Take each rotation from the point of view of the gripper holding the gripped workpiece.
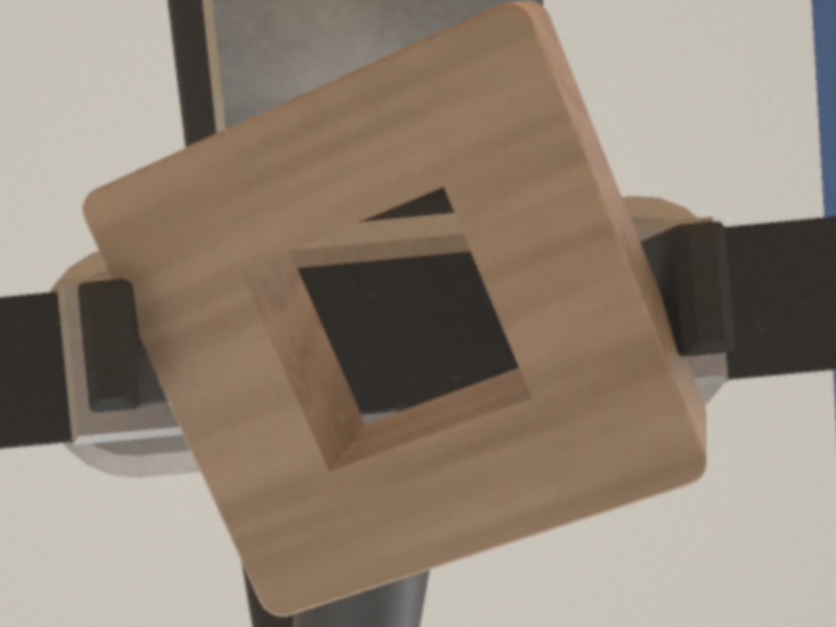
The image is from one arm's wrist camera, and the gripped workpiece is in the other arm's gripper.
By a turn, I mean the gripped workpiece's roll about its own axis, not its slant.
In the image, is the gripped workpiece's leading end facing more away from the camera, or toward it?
Toward
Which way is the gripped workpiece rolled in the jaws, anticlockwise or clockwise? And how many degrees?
19° clockwise
